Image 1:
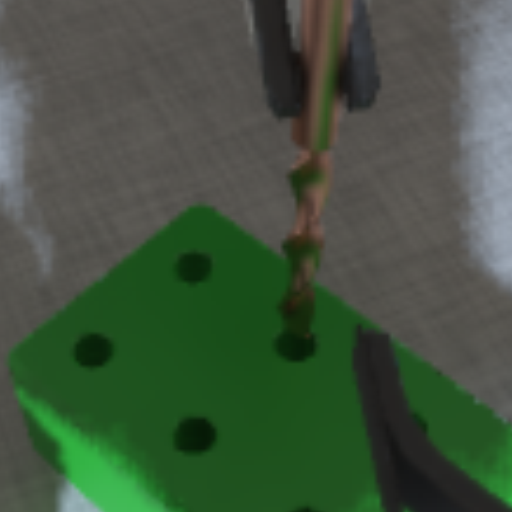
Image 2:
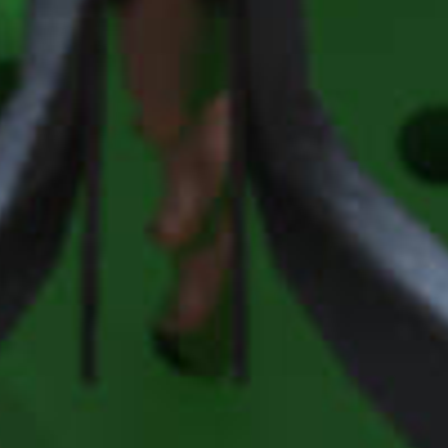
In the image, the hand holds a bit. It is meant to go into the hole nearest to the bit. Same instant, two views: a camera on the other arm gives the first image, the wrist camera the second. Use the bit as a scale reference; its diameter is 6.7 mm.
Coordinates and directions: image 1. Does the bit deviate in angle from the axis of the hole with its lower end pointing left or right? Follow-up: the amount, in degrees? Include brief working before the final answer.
Lower end at (293, 323)
50 mm back along its center line: (315, 122)
If it were straight, that would be at (301, 119)
The difference has a component of 14.2 px right
At about 7.03 px/mm, that's 14.2 / 7.03 = 2.0 mm
Its top leans asin(2.0 / 50) = 2° that way, so its lower end points left
=> left, 2 degrees

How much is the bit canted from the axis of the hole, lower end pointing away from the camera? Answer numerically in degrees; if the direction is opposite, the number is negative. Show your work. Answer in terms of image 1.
If it were straight, the bit would be seen about 35° from end-on
It's seen about 35° from end-on
Its top leans 35 - 35 = 0°
=> 0

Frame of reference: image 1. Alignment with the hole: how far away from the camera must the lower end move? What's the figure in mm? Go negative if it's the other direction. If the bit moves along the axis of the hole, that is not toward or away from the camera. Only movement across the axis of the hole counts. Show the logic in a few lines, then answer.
Image 1: lower end at (293, 323), hole at (295, 342)
Image 2: lower end at (199, 344), hole at (198, 328)
Let g be the gap along the axis, d the offset away from image 1's camera, and s the offset to the right in image 1
s ≈ -0.5 mm
In image 1 it looks 3.4 mm out along the axis: 0.57 g + 0.82 d = 3.4
In image 2 it looks -1.2 mm out along the axis: 0.34 g - 0.92 d + 0.17 s = -1.2
Solving: g = 2.8 mm, d = 2.2 mm
=> -2.2
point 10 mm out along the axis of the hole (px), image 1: (297, 309)
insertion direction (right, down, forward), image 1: [0.06, 0.57, 0.82]
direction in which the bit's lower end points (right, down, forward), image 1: [0.03, 0.56, 0.83]
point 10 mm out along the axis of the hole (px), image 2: (198, 282)
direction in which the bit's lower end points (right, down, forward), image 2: [0.04, 0.50, 0.87]
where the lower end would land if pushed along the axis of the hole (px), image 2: (199, 356)
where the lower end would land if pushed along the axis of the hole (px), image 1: (293, 332)

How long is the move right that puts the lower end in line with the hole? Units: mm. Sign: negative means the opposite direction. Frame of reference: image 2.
-0.1

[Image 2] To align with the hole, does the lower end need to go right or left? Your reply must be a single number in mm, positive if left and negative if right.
+0.1
